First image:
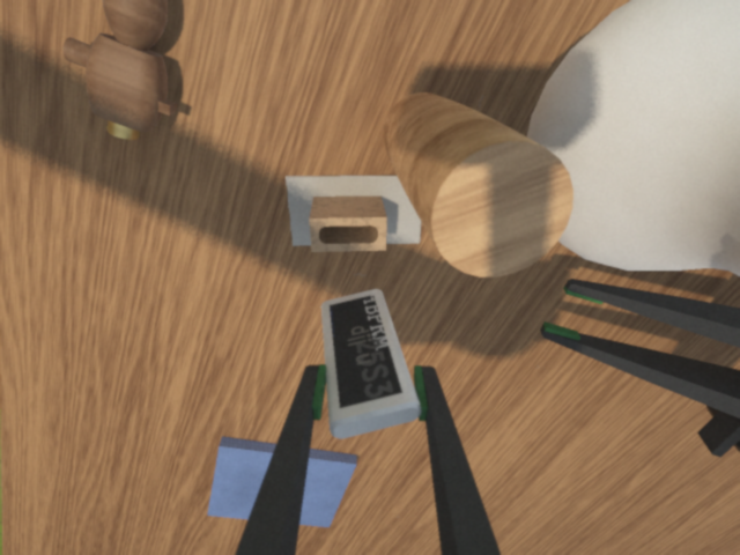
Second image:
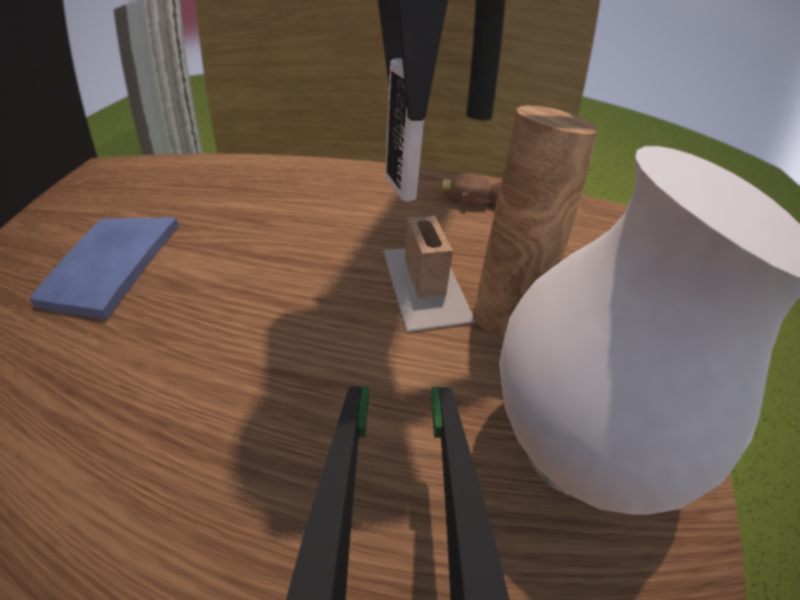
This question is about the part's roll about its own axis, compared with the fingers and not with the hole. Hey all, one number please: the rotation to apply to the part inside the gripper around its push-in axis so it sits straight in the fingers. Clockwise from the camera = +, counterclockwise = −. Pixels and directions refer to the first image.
11°
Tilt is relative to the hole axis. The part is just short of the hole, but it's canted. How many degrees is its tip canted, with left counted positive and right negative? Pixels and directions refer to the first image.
+5°
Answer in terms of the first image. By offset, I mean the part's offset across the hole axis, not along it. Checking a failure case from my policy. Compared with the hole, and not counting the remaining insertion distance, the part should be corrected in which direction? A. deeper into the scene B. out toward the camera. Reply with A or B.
B
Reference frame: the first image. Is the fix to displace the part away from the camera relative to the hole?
No
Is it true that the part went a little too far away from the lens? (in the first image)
Yes
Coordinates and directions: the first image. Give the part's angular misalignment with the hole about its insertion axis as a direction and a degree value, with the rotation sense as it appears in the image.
anticlockwise 11 deg
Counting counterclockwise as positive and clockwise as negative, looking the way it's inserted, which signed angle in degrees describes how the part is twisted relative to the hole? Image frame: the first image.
11°
